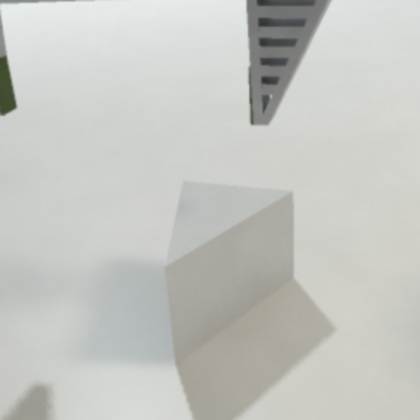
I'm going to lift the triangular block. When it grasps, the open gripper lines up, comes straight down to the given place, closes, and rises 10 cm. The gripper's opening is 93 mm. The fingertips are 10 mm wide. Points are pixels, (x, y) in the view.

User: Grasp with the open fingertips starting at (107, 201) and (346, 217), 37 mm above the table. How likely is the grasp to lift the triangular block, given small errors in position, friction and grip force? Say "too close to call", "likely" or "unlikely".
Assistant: too close to call
